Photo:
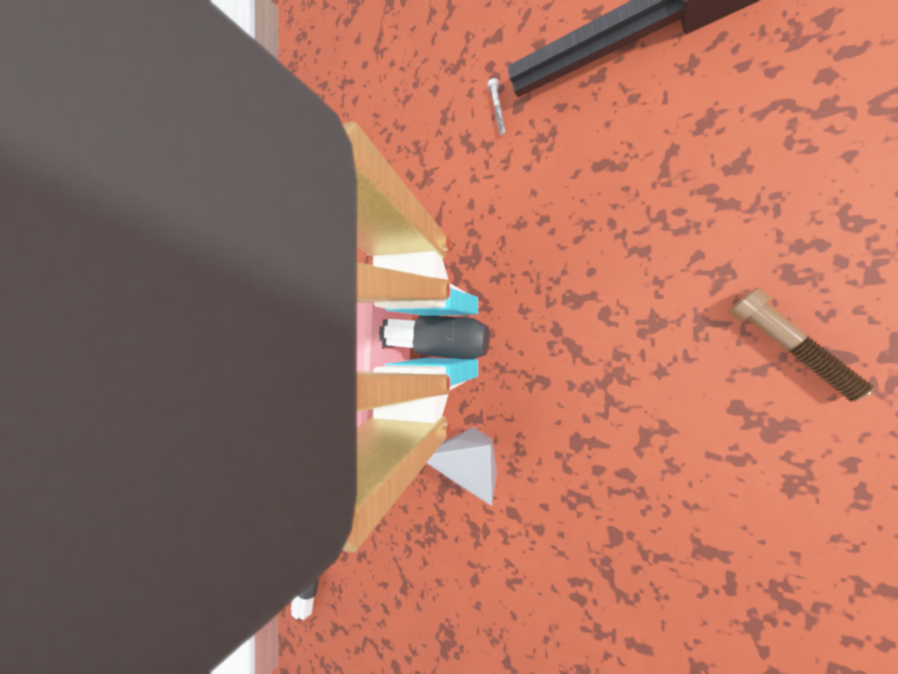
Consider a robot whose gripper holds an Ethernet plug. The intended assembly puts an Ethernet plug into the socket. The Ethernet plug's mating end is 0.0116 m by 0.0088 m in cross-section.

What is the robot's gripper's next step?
Swing the Ethernet plug's back end 5.9° toward the viewer, pivoting on its tip. Move the Ethernet plug 1.1 mm toward the bottom of the picture. Then push it straight in.
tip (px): [390, 331]
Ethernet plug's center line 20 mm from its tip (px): [429, 335]
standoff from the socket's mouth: 1.6 mm
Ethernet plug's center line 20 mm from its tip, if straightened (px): [427, 334]
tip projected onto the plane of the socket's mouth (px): [388, 331]
